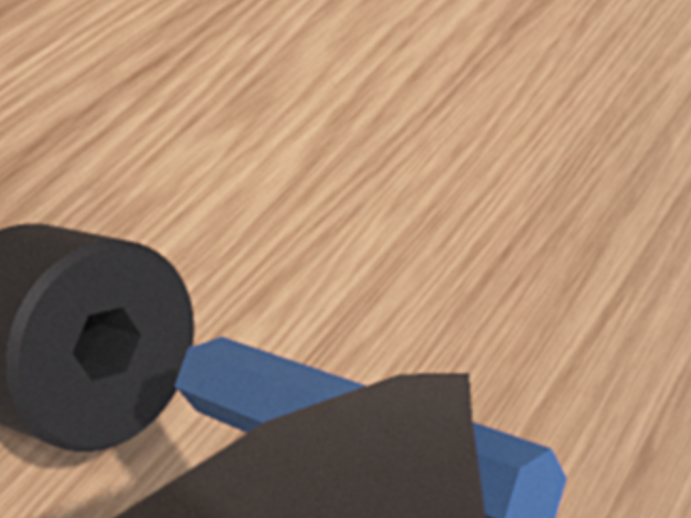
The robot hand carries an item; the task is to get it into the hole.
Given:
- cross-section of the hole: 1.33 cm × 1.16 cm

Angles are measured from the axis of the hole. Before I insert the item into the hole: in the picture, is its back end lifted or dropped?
Dropped
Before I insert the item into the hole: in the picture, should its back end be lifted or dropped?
Lifted
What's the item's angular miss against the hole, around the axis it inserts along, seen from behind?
5 degrees counterclockwise
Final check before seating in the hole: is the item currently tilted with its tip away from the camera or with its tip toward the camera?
It is tilted with its tip 5° away from the camera.
